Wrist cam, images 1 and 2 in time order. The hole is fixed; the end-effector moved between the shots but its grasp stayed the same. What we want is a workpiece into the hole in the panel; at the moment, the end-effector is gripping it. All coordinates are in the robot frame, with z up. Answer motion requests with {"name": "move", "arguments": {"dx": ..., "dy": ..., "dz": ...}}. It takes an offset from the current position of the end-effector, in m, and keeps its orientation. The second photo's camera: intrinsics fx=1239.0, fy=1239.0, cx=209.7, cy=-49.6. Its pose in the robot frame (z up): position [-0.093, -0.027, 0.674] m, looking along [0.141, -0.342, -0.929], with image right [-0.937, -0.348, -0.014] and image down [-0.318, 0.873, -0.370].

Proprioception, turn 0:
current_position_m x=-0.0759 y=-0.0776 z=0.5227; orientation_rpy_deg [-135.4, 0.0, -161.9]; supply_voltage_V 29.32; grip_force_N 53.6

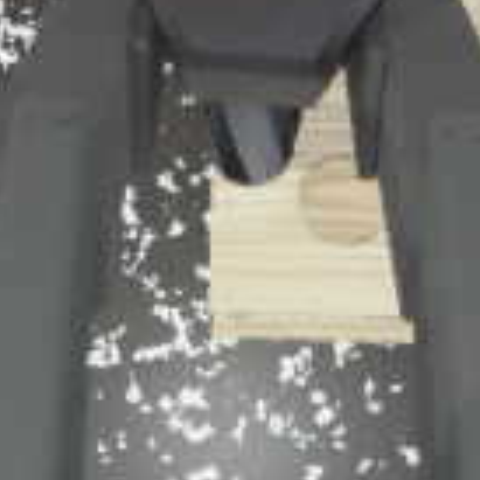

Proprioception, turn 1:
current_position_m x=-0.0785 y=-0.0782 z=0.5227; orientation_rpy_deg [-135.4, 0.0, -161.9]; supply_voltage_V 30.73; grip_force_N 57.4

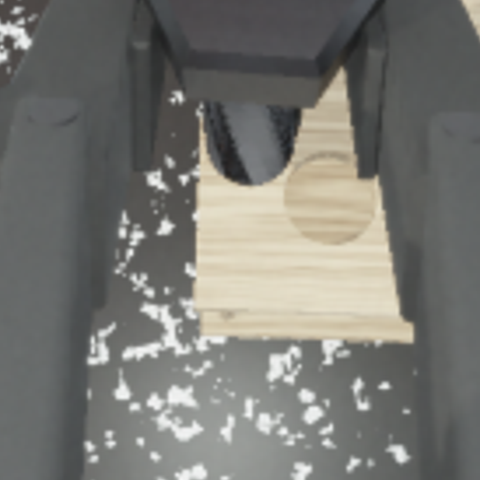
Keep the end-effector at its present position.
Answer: {"name": "move", "arguments": {"dx": 0.0000, "dy": 0.0000, "dz": 0.0000}}
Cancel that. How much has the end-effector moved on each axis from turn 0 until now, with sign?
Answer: x=-0.0026 y=-0.0006 z=0.0000
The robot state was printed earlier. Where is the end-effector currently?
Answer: x=-0.0785 y=-0.0782 z=0.5227
